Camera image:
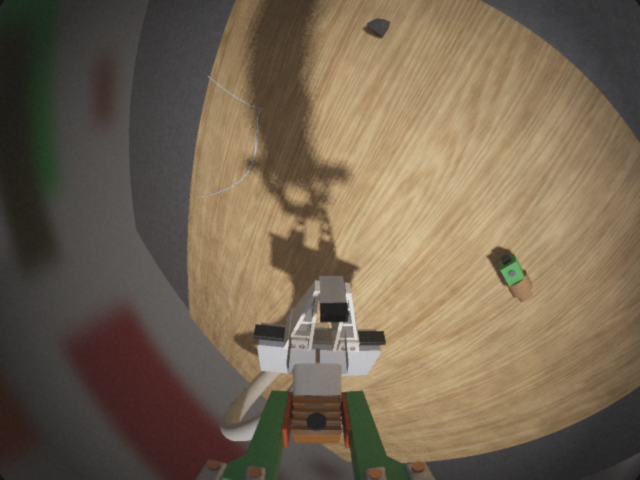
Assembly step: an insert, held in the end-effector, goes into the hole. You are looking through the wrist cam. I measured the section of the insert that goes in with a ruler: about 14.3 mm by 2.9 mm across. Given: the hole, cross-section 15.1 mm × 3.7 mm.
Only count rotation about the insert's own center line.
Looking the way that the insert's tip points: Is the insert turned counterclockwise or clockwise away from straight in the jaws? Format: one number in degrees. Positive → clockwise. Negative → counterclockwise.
0
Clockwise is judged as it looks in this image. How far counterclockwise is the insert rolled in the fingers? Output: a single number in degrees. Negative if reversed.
0
